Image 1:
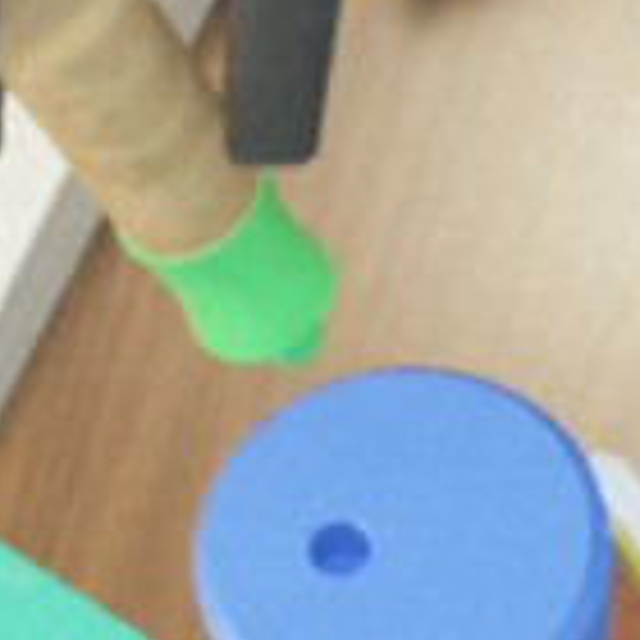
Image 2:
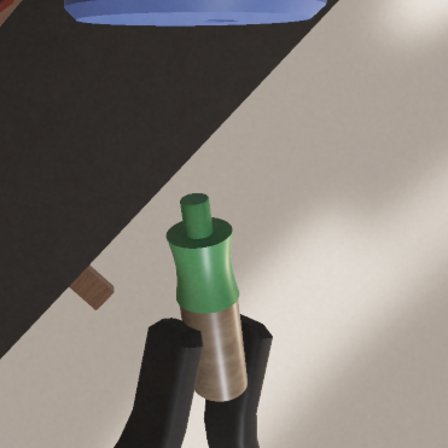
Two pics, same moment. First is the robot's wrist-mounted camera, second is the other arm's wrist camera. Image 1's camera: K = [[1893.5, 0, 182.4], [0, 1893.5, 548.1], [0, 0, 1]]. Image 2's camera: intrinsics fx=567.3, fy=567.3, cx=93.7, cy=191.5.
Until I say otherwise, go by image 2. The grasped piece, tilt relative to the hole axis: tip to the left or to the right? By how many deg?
9° left

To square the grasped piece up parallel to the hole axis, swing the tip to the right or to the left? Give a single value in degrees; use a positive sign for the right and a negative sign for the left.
9

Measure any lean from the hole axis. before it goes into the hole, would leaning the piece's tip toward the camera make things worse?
yes

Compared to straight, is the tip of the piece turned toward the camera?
Yes

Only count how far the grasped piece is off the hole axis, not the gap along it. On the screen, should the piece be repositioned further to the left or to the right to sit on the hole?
It should be repositioned further to the right.

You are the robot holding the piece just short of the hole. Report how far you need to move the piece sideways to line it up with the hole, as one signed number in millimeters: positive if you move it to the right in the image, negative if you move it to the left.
+2.4 mm

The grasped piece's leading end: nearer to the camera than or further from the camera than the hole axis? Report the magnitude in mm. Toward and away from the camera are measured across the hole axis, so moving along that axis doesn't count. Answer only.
2.3 mm further

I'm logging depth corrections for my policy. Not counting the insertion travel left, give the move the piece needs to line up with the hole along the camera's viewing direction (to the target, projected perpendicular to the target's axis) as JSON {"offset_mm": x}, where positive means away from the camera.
{"offset_mm": -2.3}
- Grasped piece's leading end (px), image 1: [294, 338]
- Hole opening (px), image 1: [339, 547]
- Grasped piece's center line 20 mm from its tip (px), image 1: [185, 188]
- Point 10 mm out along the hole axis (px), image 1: [326, 493]
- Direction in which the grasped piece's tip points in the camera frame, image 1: [0.42, 0.43, 0.80]
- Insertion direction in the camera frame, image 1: [0.19, 0.46, 0.87]
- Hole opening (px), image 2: [217, 21]
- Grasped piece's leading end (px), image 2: [194, 198]
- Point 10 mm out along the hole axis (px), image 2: [214, 87]
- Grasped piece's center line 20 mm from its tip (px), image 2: [207, 297]
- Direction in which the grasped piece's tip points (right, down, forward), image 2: [-0.19, -0.91, -0.38]
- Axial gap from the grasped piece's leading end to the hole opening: 28.8 mm
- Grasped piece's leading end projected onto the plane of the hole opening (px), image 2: [201, 22]
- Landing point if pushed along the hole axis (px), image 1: [337, 514]
